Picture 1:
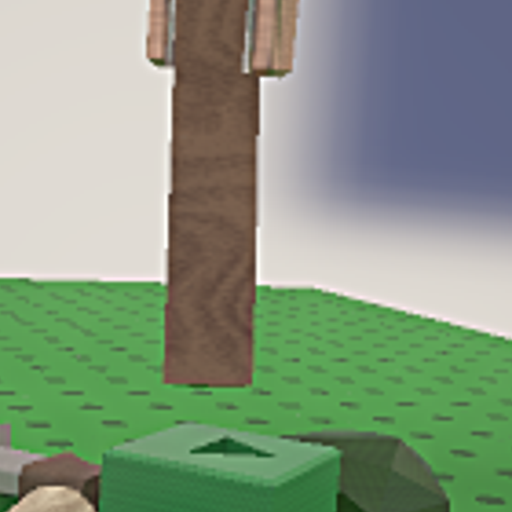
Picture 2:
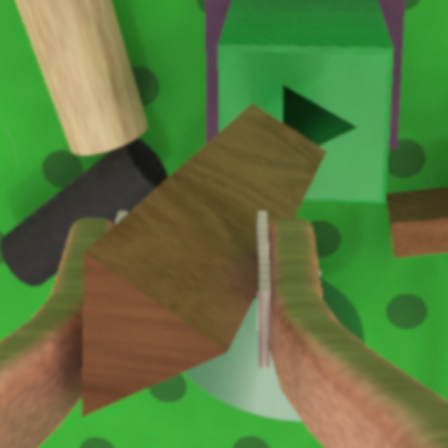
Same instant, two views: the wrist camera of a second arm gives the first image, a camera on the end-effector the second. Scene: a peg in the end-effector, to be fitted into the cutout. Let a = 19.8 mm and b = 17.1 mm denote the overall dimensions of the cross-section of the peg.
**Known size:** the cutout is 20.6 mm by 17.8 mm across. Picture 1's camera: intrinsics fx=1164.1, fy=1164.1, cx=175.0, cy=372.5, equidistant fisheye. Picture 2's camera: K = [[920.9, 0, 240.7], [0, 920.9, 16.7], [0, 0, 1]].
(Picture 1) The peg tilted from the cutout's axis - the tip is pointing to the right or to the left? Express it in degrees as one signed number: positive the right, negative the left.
3
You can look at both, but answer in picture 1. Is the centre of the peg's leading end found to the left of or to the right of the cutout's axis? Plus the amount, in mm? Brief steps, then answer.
Tip at (206, 386), cutout at (230, 448)
Gap along the axis ≈ 13.2 mm
Pushed straight in, it lands at (202, 443)
Its miss has a component of 28.8 px to the left
Scale that way ≈ 4.45 px/mm
Offset = 28.8 / 4.45 = 6.5 mm
Final answer: 6.5 mm left
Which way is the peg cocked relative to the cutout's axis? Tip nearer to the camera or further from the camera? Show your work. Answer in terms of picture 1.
If it were straight, the peg would be seen about 80° from end-on
It's seen about 93° from end-on
Its back end leans 93 - 80 = 13° further from the camera, so its tip points nearer to the camera
Final answer: Nearer
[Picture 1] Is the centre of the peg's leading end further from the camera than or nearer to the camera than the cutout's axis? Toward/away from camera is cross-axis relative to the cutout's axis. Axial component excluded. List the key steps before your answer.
Picture 1: tip at (206, 386), cutout at (230, 448)
Picture 2: tip at (276, 148), cutout at (307, 125)
Let g be the gap along the axis, d the offset away from picture 1's camera, and s the offset to the right in picture 1
s ≈ -6.5 mm
In picture 1 it looks 13.5 mm out along the axis: 0.97 g + 0.23 d = 13.5
In picture 2 it looks 4.9 mm out along the axis: 0.38 g - 0.85 d - 0.37 s = 4.9
Solving: g = 13.2 mm, d = 3.0 mm
Final answer: Further
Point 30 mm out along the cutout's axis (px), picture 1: (240, 315)
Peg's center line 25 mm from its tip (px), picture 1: (209, 275)
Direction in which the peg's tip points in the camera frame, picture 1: [-0.03, 1.00, -0.06]
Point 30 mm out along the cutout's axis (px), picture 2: (308, 181)
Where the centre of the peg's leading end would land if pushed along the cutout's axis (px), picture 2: (277, 125)
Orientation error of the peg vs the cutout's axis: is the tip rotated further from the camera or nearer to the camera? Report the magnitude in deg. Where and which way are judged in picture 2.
11° further
